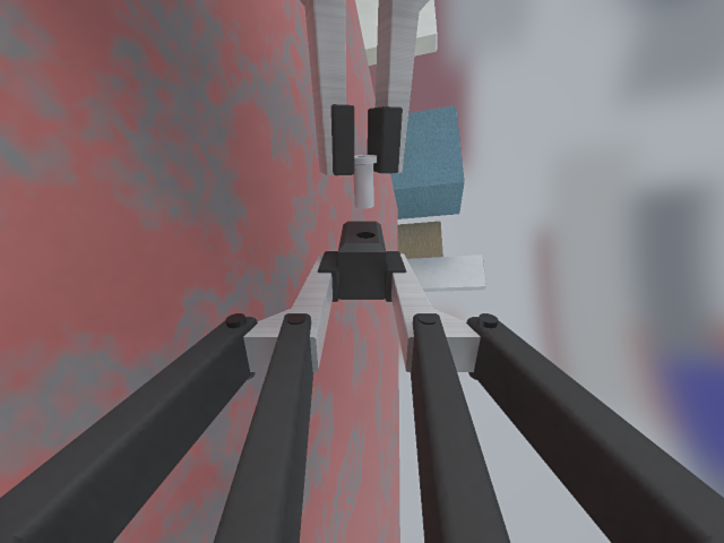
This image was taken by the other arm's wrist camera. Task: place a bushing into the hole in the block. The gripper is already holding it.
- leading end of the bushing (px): (364, 206)
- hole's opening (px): (365, 235)
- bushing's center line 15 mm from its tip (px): (363, 164)
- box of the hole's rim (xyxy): [356, 232, 375, 238]
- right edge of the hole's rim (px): (375, 235)
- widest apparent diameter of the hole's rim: 19 px
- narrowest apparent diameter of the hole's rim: 6 px
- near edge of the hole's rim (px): (365, 238)
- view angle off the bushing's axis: 75°
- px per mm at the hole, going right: 2.5
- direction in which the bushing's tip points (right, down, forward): [0.03, 0.89, 0.46]
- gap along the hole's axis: 11.1 mm
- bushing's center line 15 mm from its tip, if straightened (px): (364, 164)
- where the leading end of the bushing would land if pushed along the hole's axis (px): (364, 233)
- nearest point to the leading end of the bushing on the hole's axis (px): (366, 207)

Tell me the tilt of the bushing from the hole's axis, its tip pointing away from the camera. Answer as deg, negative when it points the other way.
1

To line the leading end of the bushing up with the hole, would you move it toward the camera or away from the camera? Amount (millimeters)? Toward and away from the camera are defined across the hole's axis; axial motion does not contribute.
toward, 1.5 mm

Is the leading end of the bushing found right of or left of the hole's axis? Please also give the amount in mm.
left, 0.6 mm
